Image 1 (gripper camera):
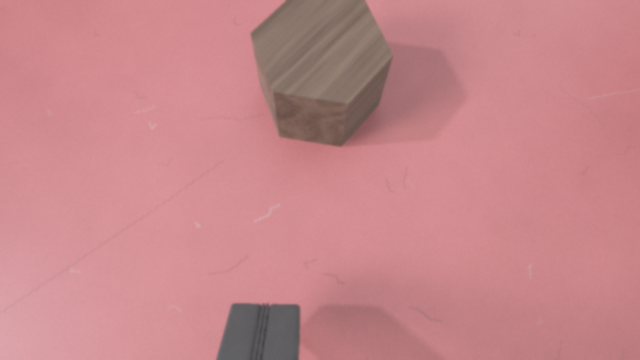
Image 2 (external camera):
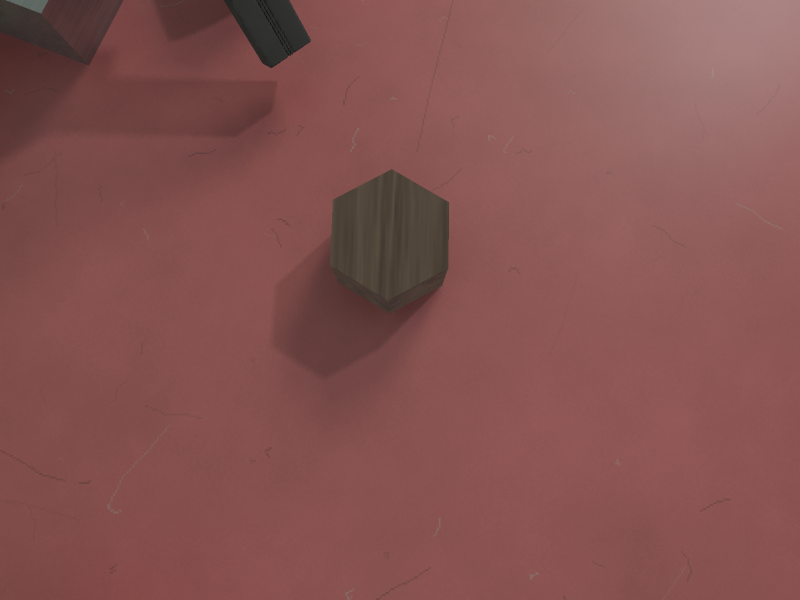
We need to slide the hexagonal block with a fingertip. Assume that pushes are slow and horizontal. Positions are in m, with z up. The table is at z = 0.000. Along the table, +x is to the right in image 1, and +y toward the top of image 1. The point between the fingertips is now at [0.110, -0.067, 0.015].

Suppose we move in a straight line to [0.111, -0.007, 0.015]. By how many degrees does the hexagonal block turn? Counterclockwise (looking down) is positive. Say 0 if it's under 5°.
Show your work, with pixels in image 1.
The push goes from [266, 321] to [278, 91].
In image 1, it goes mostly up.
The center of mass is at [320, 72]. Projected to the push's height, it's at [320, 67].
The push's line passes left of the center of mass.
Pushing up, left of the center of mass, turns it clockwise.
Answer: -10

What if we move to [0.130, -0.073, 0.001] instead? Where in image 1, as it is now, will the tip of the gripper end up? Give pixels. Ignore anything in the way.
[348, 348]

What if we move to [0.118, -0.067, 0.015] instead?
[300, 321]

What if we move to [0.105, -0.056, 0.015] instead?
[247, 273]

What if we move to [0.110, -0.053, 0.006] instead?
[271, 266]
